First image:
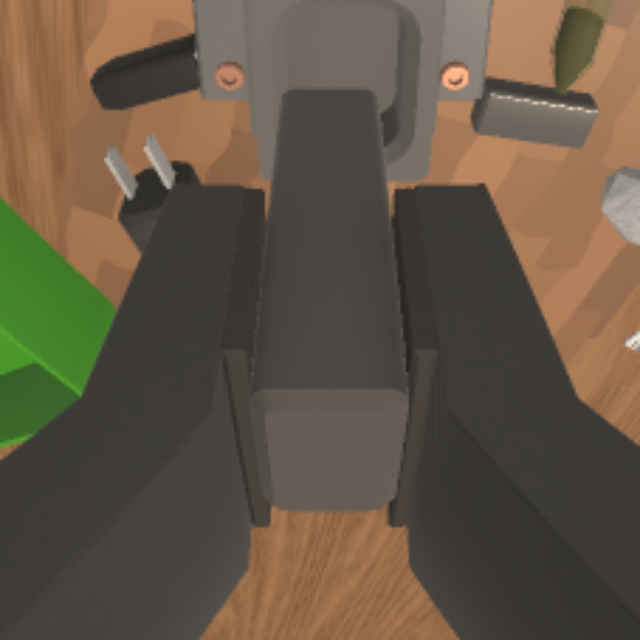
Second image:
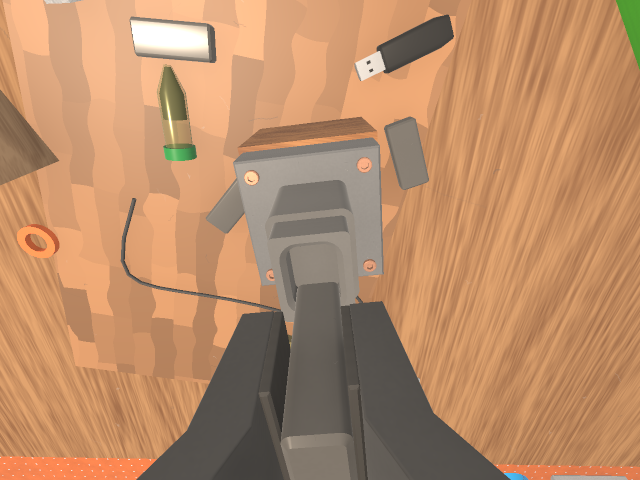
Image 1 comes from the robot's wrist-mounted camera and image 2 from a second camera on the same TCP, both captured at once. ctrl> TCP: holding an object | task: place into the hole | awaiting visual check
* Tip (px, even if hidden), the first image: (329, 150)
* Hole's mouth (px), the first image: (345, 88)
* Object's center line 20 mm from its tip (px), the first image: (329, 303)
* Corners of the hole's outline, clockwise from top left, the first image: (284, 11), (408, 11), (399, 157), (289, 157)
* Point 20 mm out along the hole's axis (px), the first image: (349, 206)
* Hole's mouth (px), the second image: (314, 280)
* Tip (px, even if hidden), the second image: (321, 308)
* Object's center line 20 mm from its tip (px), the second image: (321, 383)
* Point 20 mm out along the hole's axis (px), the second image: (312, 335)
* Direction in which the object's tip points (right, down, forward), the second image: [0.00, -0.45, 0.89]
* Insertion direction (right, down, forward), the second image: [0.00, -0.45, 0.89]
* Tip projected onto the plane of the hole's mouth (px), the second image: (320, 279)
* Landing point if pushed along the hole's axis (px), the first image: (329, 88)
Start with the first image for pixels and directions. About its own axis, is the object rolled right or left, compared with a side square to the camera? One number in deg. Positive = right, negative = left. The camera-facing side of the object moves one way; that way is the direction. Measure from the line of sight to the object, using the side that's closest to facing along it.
0
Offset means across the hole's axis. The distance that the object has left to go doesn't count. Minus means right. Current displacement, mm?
1.8 mm
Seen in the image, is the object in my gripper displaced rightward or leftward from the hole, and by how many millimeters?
Leftward, 1.8 mm
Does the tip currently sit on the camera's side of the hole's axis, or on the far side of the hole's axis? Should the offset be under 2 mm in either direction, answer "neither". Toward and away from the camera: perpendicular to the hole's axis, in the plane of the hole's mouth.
neither
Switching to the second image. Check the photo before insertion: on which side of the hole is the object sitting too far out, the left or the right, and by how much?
The right, 1.8 mm
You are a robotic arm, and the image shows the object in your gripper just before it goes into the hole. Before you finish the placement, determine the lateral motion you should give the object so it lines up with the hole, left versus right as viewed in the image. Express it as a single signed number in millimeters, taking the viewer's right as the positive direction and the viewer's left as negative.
-1.8 mm
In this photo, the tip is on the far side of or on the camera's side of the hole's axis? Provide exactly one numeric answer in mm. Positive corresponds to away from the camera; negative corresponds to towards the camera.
-0.2
